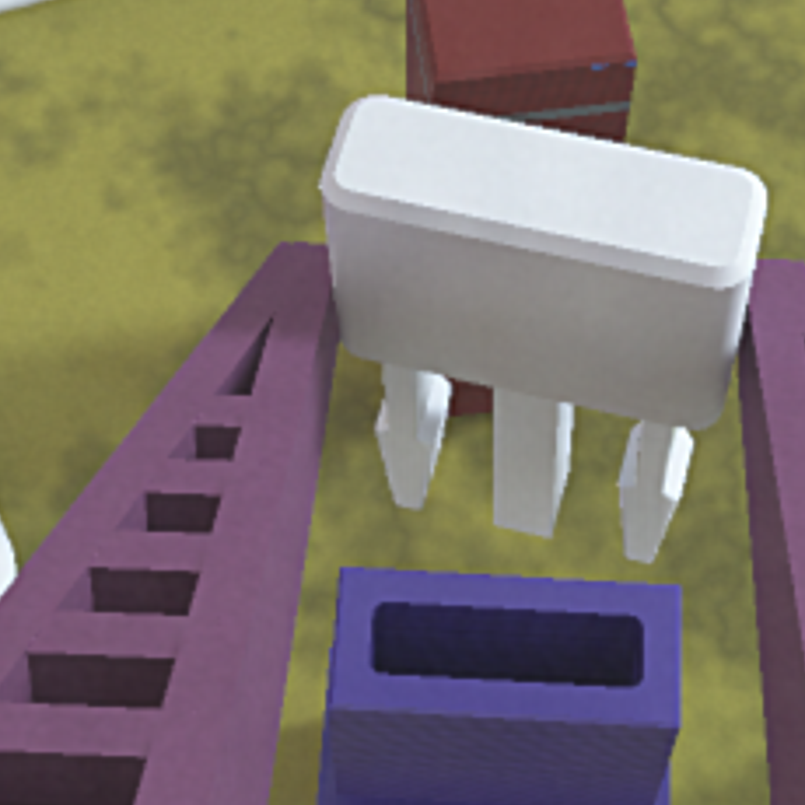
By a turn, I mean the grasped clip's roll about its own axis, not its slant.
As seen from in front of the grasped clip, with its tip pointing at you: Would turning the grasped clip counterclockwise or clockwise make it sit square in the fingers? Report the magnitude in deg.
Clockwise, 12°
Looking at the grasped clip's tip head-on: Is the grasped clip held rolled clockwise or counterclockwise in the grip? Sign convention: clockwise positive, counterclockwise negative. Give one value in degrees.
-12
